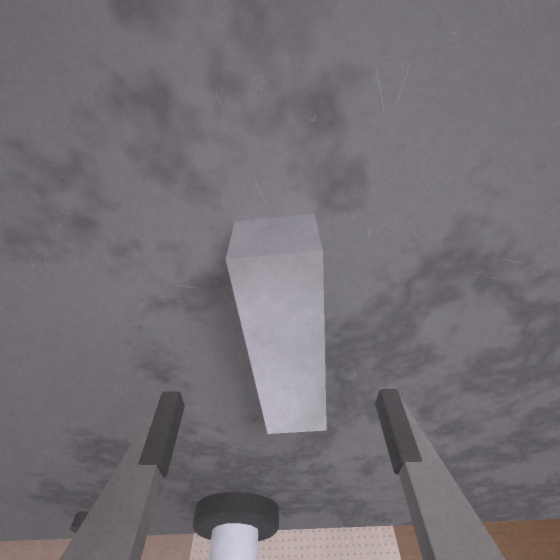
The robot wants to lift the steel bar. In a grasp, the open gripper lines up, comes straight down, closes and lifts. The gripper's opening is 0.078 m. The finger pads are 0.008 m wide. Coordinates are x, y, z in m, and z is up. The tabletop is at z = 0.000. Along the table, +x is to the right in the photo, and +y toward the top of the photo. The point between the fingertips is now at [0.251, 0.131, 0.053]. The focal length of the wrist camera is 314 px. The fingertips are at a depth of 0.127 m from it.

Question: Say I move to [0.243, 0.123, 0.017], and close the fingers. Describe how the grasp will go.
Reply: It's held firmly, and lifts cleanly.

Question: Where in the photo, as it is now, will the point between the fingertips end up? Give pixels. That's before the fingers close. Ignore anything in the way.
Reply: [264, 343]

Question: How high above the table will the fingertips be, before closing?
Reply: 0.017 m

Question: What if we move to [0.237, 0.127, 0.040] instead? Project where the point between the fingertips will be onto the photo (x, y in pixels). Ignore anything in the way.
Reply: [249, 376]

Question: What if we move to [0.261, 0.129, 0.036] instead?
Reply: [303, 366]

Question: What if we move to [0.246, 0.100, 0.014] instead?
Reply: [271, 367]
